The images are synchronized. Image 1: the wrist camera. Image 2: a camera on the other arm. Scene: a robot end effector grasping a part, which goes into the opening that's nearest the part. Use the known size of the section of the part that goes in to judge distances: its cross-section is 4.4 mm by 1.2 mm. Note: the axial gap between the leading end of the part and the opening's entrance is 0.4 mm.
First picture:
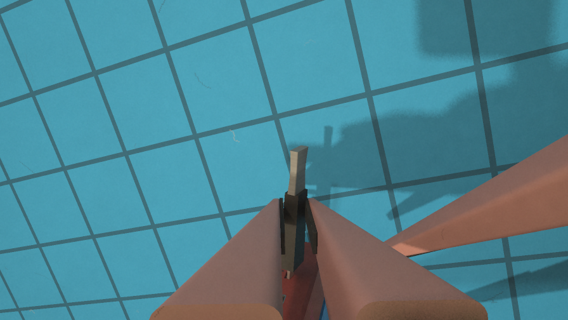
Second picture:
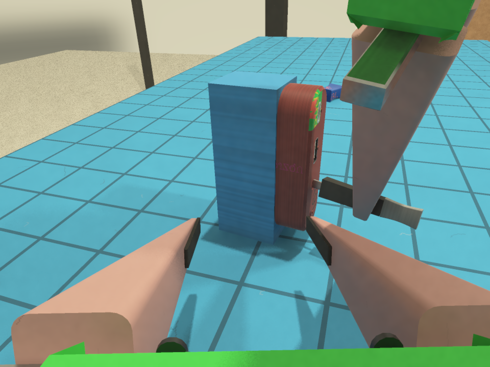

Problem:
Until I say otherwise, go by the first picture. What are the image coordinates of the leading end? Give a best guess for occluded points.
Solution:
[290, 276]
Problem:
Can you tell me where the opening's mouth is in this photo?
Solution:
[287, 274]
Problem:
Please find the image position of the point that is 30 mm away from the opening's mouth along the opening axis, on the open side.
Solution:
[276, 206]
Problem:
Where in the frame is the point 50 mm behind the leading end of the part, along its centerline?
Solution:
[298, 156]
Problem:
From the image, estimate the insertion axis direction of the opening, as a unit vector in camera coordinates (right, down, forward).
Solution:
[0.15, 0.95, 0.27]
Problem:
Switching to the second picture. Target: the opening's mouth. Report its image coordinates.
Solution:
[312, 184]
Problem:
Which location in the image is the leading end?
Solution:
[313, 183]
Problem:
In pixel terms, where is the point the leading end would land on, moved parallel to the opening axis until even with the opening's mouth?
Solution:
[312, 183]
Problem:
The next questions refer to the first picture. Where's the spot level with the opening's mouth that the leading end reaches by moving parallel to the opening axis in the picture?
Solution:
[290, 277]
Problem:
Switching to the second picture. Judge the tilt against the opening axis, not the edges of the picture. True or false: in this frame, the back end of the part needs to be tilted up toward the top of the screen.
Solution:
True
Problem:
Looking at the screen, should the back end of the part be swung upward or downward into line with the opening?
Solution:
upward
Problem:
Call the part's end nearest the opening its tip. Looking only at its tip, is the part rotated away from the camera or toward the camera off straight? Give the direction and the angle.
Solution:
Away from the camera, 9°
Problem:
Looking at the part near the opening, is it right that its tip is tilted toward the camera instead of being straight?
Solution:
No
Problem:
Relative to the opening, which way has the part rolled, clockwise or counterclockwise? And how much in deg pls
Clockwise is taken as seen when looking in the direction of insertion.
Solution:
Hard to tell from this view: probably between 35 degrees clockwise and 7 degrees clockwise. A closer look or another angle would help.
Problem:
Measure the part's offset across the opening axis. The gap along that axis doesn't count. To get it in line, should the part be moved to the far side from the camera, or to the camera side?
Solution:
To the far side from the camera, 2 mm.
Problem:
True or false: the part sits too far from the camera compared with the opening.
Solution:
False
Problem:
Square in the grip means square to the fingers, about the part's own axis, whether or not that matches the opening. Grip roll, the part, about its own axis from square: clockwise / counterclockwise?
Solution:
clockwise
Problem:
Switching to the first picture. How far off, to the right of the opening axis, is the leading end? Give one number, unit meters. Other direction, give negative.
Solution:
0.001
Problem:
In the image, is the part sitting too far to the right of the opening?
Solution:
Yes
